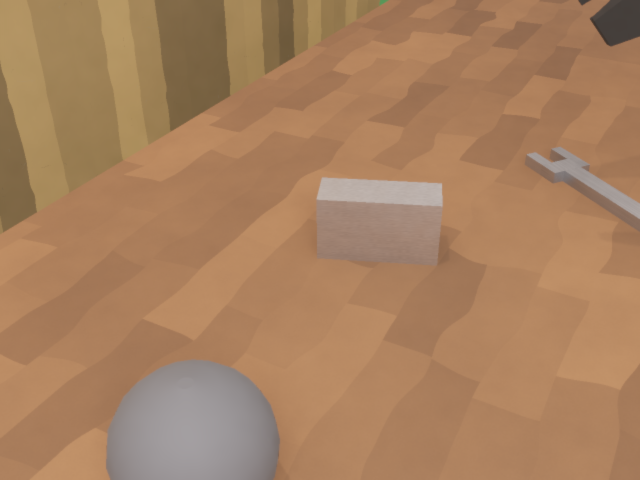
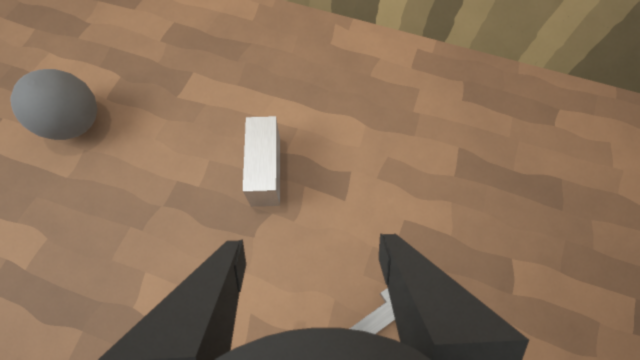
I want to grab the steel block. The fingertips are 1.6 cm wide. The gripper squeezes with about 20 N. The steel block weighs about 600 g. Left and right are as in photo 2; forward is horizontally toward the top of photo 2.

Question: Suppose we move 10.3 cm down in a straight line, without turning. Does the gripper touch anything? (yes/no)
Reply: no
